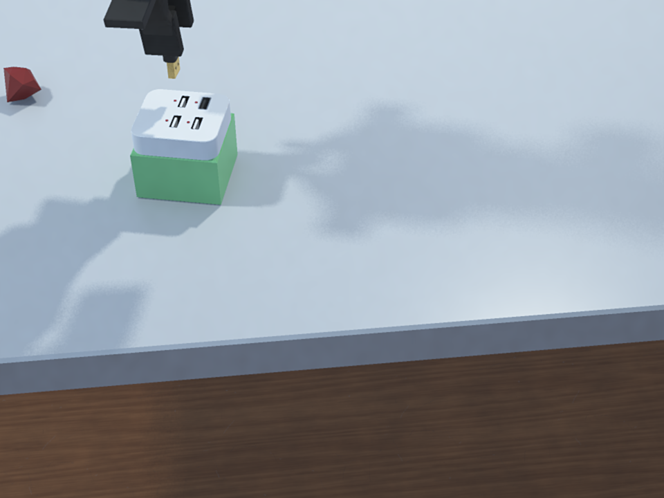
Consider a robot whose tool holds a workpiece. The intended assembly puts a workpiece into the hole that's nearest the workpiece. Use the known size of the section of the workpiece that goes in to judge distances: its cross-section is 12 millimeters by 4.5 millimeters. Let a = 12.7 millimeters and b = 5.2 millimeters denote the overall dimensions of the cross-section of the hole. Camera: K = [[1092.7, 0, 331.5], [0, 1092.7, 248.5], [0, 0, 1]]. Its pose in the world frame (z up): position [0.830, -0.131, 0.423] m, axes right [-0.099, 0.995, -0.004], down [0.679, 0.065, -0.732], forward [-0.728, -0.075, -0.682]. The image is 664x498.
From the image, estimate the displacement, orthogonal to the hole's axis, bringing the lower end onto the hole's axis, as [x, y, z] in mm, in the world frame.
[-0.3, 3.7, 0.0]

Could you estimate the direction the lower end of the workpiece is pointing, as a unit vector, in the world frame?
[0.07, 0.01, -1.00]

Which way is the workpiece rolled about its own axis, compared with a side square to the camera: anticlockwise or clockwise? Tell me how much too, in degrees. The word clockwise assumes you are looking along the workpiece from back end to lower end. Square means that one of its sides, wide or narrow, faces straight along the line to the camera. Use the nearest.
18° clockwise

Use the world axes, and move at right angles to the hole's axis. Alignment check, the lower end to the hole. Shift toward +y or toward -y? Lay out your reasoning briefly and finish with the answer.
Move to the right ≈ 3.7 mm, along [-0.27, 0.96, 0.00]
Move away from the viewer ≈ -0.7 mm, along [-0.96, -0.27, 0.00]
y: 3.7 × 0.96 + -0.7 × -0.27 = 3.7 mm
So: +y

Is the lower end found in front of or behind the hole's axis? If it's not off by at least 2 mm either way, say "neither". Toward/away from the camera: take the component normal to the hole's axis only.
neither
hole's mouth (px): (183, 101)
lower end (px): (174, 74)
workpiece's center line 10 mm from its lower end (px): (172, 59)
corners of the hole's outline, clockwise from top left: (182, 95), (190, 96), (185, 107), (177, 107)
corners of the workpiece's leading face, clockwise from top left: (173, 68), (180, 69), (175, 79), (168, 78)
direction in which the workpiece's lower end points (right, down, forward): [0.01, 0.78, 0.63]
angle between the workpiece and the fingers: 12°
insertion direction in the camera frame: [0.00, 0.73, 0.68]
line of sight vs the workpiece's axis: 60°

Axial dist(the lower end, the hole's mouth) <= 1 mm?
no
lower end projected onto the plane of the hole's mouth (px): (177, 101)
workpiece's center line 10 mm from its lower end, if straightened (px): (172, 60)
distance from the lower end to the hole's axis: 3.7 mm
